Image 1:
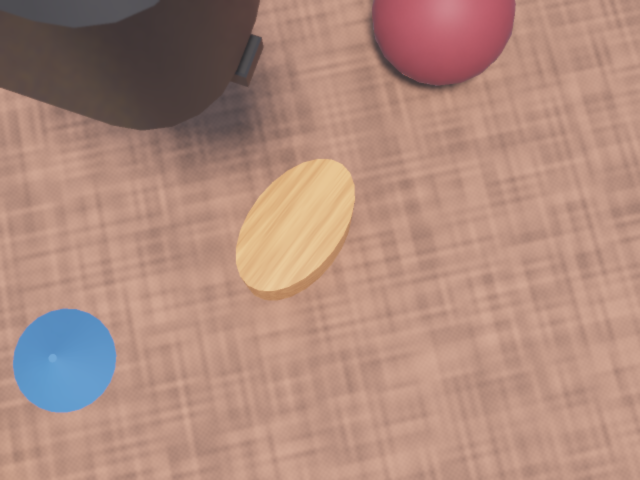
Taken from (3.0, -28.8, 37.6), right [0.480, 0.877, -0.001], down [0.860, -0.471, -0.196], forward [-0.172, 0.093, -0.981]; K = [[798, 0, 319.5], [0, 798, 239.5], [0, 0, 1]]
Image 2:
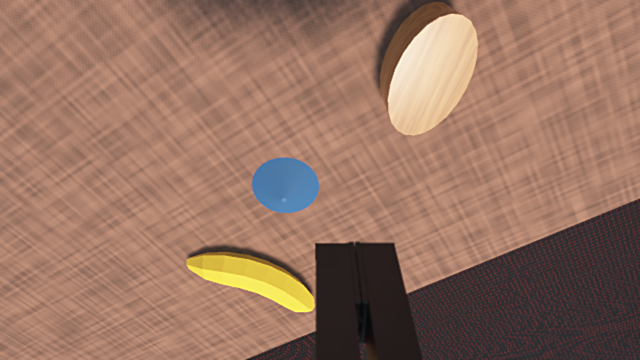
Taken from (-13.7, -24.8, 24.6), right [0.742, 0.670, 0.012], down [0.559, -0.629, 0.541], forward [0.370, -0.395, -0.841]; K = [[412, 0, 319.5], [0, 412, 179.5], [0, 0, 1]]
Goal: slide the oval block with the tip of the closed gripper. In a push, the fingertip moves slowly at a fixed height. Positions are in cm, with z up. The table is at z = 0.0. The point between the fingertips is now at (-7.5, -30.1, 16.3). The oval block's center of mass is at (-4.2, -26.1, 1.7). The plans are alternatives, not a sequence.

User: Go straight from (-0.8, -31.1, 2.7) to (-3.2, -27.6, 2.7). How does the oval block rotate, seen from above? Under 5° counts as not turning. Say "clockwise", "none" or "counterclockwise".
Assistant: none

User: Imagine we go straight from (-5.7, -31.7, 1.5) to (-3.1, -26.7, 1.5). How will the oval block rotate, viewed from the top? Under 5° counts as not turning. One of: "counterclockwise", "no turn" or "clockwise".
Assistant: counterclockwise

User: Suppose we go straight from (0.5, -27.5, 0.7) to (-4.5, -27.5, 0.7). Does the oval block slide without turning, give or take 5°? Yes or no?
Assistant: No

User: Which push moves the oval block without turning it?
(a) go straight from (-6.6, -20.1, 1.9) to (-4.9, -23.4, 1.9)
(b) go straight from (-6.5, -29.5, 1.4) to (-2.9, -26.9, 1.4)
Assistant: (a)

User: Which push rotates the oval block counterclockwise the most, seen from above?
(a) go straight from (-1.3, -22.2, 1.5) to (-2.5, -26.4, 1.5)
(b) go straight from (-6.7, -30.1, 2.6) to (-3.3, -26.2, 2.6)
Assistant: (b)
